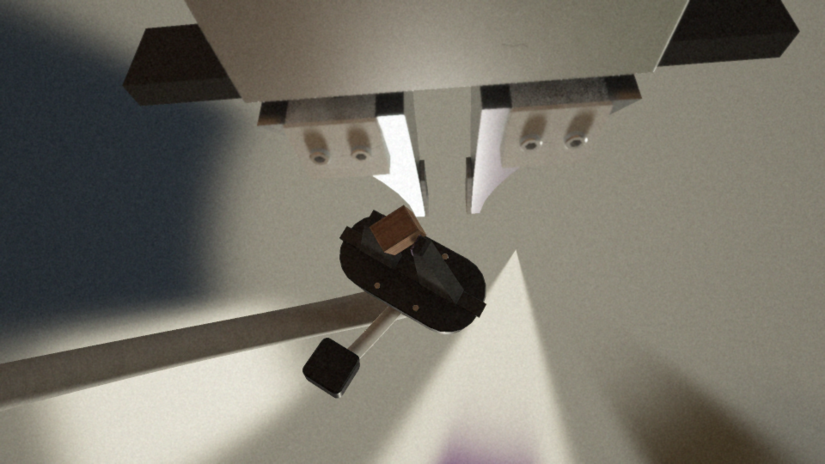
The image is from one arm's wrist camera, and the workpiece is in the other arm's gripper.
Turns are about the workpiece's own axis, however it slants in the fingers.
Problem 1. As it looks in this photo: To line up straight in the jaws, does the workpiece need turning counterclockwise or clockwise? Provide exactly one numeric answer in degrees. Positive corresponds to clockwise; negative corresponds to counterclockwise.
-30

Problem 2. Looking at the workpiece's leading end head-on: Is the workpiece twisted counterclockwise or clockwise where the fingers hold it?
clockwise

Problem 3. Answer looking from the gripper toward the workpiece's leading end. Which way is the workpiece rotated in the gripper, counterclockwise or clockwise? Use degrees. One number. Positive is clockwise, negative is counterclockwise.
-30

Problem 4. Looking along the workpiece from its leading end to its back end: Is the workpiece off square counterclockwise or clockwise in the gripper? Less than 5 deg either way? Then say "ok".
clockwise
